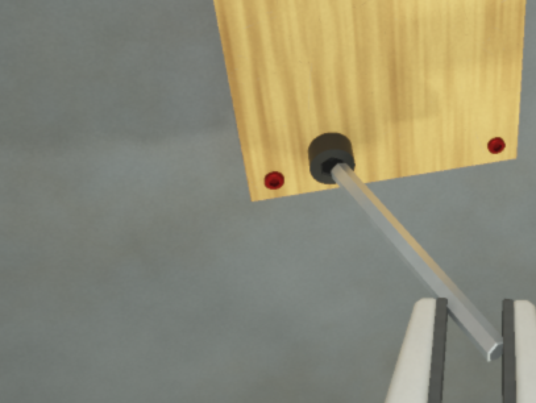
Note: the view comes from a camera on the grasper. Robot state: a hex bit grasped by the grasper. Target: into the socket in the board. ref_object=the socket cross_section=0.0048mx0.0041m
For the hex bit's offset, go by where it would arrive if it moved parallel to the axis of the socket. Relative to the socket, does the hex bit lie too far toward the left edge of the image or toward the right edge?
It lies too far toward the right edge.
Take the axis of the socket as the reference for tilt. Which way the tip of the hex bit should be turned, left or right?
It should be turned to the right.
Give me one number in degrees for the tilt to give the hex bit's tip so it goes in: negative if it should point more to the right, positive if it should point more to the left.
-21°
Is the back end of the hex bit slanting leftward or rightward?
It slants rightward.
